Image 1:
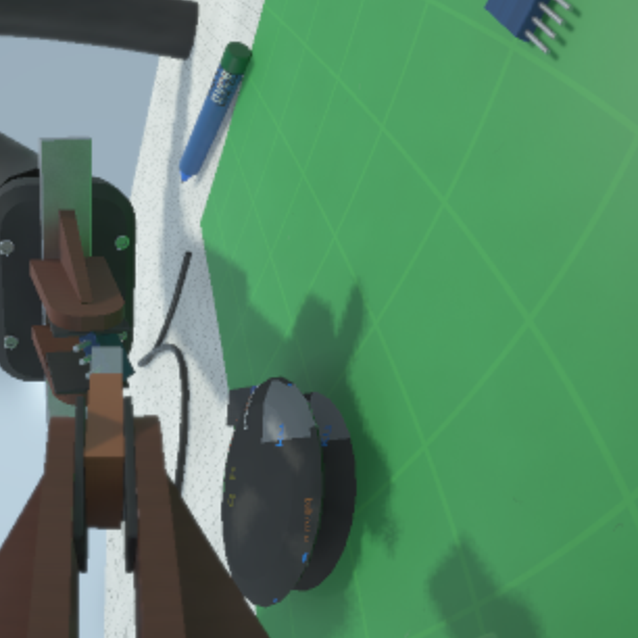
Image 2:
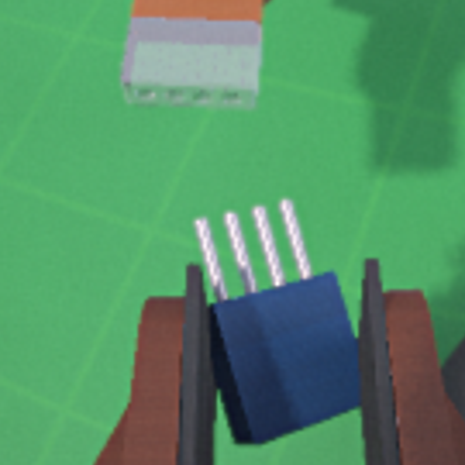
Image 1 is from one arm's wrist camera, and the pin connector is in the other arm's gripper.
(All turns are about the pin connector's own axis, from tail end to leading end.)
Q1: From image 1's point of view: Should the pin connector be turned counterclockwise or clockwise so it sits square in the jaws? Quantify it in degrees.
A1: 32° clockwise
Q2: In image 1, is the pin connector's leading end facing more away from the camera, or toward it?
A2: Toward
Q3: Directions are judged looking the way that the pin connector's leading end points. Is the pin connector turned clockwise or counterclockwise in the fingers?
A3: Clockwise
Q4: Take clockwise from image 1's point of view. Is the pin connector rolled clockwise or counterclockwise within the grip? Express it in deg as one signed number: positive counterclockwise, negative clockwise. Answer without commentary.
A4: 32
